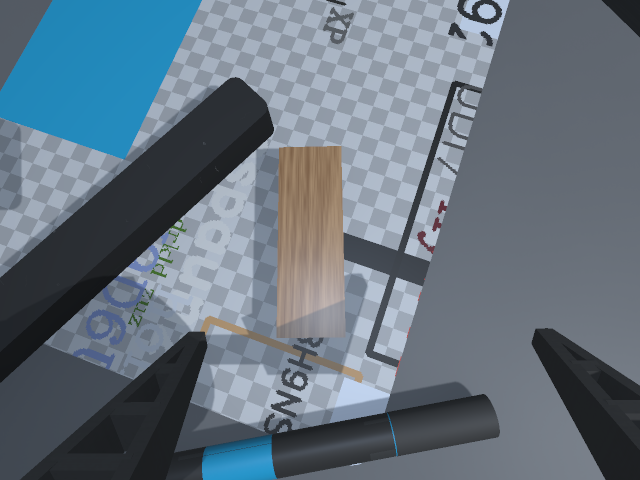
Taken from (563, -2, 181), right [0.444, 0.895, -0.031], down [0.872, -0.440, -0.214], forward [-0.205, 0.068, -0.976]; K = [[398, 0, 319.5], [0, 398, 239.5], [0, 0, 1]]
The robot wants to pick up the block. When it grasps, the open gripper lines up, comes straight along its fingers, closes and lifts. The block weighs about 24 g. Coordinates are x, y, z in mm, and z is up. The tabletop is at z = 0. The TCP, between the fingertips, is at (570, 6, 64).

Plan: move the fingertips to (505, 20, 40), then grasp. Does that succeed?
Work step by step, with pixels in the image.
Open fingertips: (192, 163) and (437, 158)
Their height above the table: 40 mm
Way in: clear.
Between the pads: nothing. They close 27 mm short of it.
Answer: No.

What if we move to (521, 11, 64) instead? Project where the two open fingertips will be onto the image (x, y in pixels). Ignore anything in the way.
(160, 187) and (458, 181)

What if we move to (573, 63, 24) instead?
(370, 275) and (609, 272)

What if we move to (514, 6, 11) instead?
(194, 218) and (402, 214)

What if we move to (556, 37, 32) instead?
(291, 263) and (539, 260)

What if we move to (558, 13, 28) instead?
(240, 298) and (485, 295)

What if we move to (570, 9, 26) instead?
(245, 332) and (490, 329)

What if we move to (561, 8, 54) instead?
(209, 308) and (507, 305)
